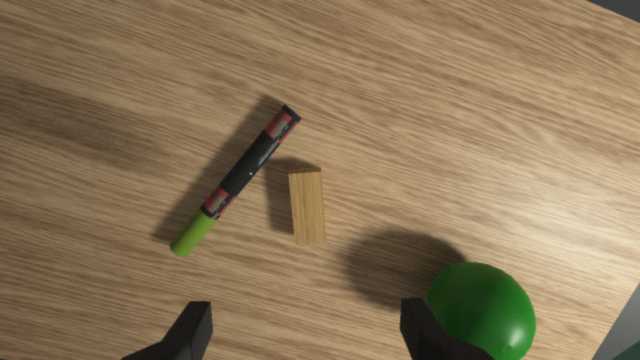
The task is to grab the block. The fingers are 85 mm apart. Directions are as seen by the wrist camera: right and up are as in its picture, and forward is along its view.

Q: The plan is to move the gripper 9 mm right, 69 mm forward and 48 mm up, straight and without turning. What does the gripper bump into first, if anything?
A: Nothing
